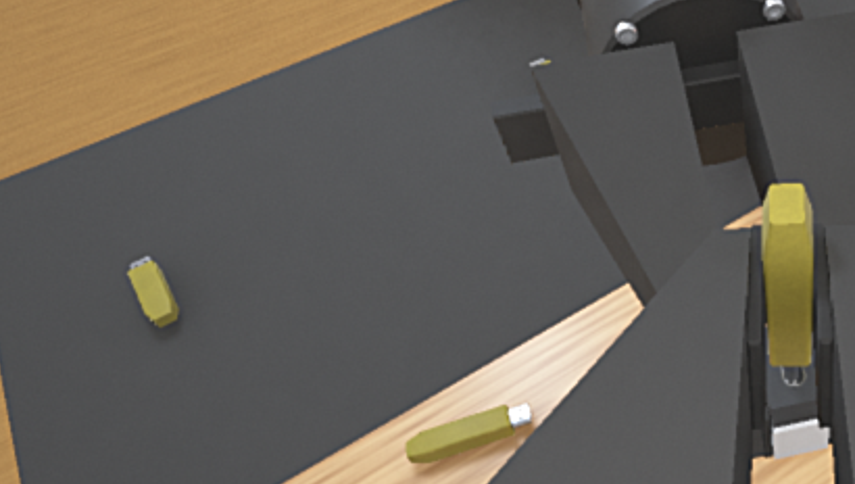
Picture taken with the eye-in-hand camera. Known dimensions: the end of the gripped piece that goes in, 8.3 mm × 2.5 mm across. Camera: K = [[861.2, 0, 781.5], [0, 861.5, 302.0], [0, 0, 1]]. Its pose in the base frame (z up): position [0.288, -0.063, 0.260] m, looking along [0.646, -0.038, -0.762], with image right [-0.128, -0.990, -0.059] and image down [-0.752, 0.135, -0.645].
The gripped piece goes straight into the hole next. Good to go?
Not yet. Twist the gripped piece 12.1° counterclockwise, as seen from its tail end. Then guide it straight in.
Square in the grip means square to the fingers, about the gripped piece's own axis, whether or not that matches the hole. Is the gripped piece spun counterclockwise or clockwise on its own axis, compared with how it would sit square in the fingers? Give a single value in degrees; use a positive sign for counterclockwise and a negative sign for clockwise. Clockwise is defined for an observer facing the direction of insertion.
0.0
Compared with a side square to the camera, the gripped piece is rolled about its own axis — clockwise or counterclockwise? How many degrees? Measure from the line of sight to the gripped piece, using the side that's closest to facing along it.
Clockwise, 0.1°
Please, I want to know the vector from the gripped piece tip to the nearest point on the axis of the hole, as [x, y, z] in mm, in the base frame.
[-0.1, 0.0, 0.0]
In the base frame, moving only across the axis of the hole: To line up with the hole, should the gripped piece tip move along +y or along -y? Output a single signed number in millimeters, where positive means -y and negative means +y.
0.0
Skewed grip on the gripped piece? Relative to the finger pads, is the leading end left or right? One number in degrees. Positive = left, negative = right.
-0.1
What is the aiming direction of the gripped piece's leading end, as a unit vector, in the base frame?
[0.13, 0.02, -0.99]
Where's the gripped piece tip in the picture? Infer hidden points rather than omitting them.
[790, 361]
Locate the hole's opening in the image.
[790, 361]
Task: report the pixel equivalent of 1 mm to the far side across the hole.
5.0
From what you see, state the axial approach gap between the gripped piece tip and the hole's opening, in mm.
0.2 mm
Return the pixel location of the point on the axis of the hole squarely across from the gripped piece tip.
[790, 361]
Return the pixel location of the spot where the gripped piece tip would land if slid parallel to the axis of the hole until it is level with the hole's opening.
[790, 361]
